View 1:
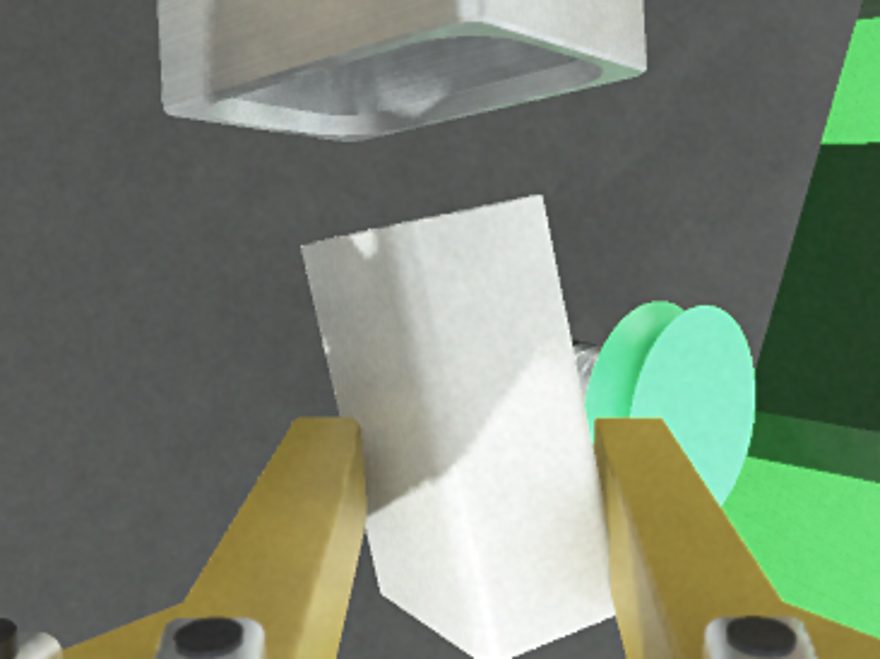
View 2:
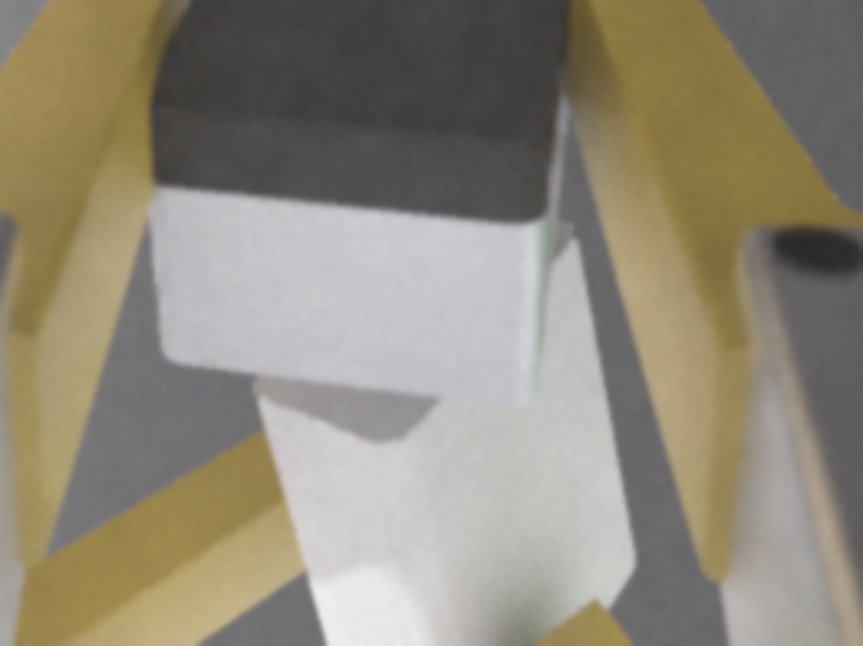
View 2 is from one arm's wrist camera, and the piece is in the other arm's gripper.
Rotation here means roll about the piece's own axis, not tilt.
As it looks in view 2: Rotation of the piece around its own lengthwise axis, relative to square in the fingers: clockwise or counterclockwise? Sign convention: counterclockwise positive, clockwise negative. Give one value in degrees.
25
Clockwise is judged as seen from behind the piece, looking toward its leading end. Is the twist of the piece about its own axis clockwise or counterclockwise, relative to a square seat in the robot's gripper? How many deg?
clockwise, 25°
